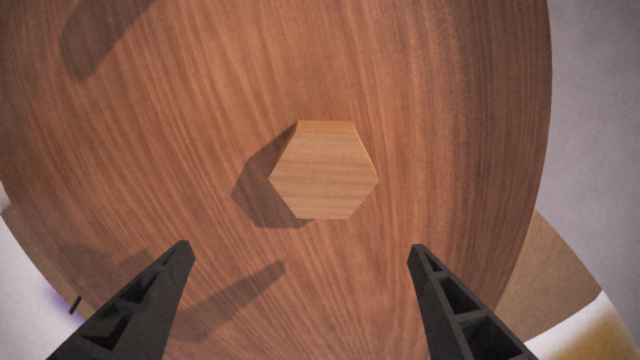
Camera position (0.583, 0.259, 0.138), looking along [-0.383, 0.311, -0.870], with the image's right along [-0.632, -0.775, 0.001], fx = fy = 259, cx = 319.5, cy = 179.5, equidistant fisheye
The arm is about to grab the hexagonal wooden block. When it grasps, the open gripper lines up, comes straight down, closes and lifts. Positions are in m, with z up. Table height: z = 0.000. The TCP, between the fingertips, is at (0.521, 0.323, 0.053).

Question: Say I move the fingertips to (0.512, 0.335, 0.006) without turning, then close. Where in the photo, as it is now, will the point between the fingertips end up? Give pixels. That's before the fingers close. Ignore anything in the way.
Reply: (297, 218)

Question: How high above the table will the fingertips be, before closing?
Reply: 0.006 m

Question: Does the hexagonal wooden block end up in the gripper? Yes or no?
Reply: No
